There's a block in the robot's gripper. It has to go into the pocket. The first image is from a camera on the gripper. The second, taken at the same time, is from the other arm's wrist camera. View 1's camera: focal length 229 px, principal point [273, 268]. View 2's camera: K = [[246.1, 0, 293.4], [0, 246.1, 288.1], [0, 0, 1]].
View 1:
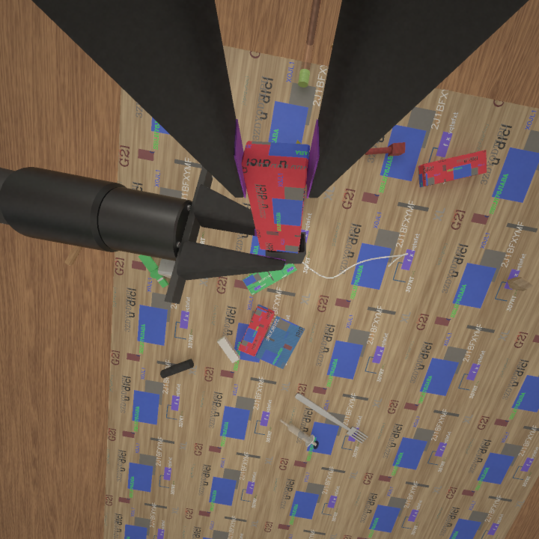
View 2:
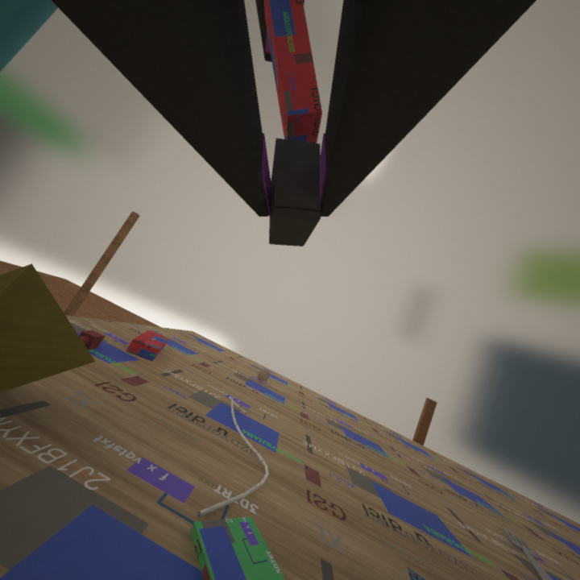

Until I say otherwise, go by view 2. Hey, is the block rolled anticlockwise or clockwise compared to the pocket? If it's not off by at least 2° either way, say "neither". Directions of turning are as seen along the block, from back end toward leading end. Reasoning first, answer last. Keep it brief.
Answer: Across its leading end, its midline runs from [289, 141] to [316, 137]
Matched to the pocket, that would run from [289, 139] to [316, 139]
So it's rolled about 8° clockwise
Final answer: clockwise
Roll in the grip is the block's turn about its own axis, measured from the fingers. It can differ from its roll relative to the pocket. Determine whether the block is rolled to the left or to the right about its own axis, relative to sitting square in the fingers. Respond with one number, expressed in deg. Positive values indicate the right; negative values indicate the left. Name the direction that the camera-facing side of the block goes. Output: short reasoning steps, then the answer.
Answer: Across its leading end, its midline runs from [289, 141] to [316, 137]
Square in the fingers, that would run from [289, 139] to [316, 139]
So it's rolled about 8° to the left
Final answer: -8
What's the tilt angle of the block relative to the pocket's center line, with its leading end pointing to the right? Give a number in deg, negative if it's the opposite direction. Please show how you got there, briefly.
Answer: Leading end at [303, 139]
50 mm back along its center line: [287, 47]
If it were straight, that would be at [303, 54]
The difference has a component of 16.1 px to the left
At about 1.94 px/mm, that's 16.1 / 1.94 = 8.3 mm
Its back end leans asin(8.3 / 50) = 10° that way, so its leading end points to the right
Final answer: 10
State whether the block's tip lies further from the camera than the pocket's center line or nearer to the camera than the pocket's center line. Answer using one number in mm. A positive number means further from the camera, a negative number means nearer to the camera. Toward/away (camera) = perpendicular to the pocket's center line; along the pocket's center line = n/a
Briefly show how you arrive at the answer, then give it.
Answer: View 2: leading end at [303, 139], pocket at [292, 165]
View 1: leading end at [280, 243], pocket at [285, 242]
Let g be the gap along the axis, d the offset away from view 2's camera, and s the offset to the right in view 2
s ≈ 5.2 mm
In view 2 it looks 11.6 mm out along the axis: 0.81 g - 0.58 d + 0.01 s = 11.6
In view 1 it looks -4.1 mm across the axis (right is positive): 1.0 d - 0.04 s = -4.1
Solving: g = 11.5 mm, d = -3.9 mm
Final answer: -3.9
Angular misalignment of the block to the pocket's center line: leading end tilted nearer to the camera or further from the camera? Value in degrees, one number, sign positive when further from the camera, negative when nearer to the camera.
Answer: 5
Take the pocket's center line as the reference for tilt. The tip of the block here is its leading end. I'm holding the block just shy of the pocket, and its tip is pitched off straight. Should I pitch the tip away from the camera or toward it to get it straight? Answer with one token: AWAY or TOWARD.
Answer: TOWARD
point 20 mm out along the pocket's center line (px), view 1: [286, 233]
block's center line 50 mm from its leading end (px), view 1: [278, 201]
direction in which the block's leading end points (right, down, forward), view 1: [0.06, 0.39, 0.92]
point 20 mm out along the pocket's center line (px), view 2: [292, 130]
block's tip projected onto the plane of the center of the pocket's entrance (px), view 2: [303, 160]
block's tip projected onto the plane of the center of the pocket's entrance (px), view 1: [280, 247]
